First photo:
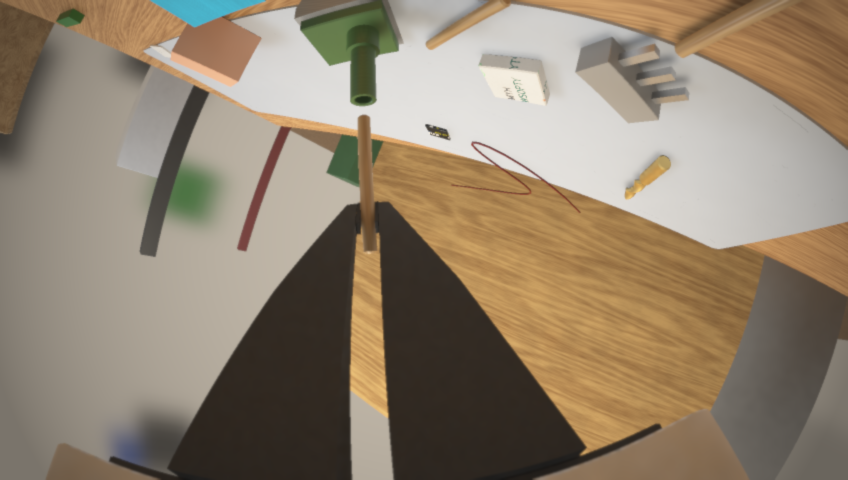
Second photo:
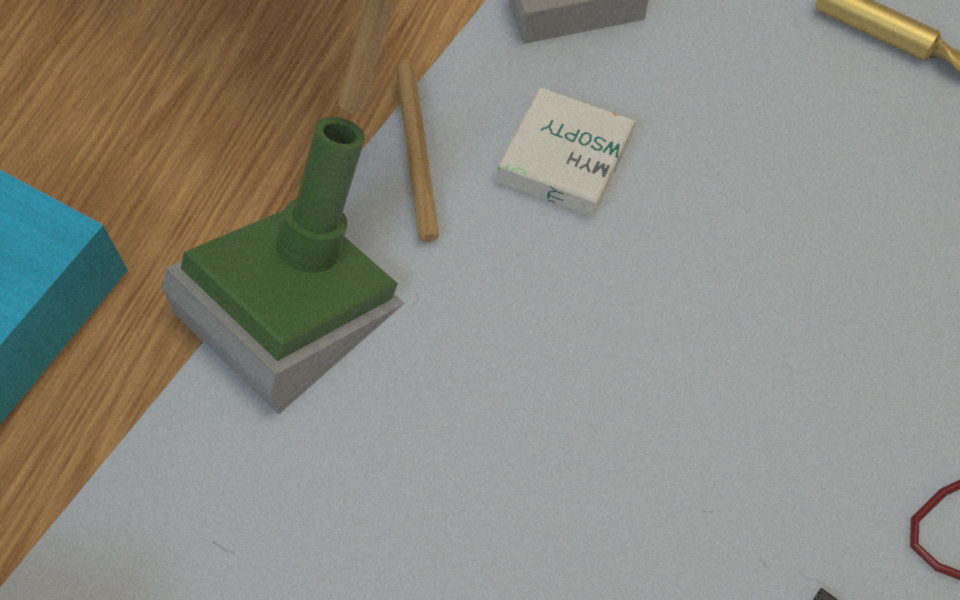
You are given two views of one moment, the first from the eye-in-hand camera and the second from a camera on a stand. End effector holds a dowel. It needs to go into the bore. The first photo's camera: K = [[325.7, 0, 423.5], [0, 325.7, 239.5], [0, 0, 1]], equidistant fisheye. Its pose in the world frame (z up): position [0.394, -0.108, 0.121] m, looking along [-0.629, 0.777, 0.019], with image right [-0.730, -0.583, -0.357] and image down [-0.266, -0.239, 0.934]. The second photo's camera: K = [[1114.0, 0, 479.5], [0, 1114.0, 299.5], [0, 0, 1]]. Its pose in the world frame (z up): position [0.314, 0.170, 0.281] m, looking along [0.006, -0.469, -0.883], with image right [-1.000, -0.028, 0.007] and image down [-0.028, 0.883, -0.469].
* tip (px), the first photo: (363, 116)
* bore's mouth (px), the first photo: (363, 100)
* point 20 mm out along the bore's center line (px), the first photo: (364, 143)
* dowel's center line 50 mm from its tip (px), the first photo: (369, 235)
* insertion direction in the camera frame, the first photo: [-0.08, -1.00, 0.05]
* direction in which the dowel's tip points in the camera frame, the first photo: [-0.08, -1.00, 0.05]
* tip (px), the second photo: (349, 108)
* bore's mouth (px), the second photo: (340, 132)
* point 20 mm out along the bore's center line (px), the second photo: (361, 57)
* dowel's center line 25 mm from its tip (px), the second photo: (377, 10)
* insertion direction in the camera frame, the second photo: [-0.31, 0.70, 0.65]
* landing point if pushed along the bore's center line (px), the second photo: (342, 134)
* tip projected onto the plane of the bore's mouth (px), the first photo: (363, 101)
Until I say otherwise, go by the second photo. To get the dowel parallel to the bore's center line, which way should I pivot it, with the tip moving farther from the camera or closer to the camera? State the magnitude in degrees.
farther, 0.1 degrees
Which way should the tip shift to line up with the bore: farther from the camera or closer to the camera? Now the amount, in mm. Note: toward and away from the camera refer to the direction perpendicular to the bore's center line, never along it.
farther, 1 mm
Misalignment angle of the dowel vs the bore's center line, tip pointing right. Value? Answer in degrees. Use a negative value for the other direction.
-0.1
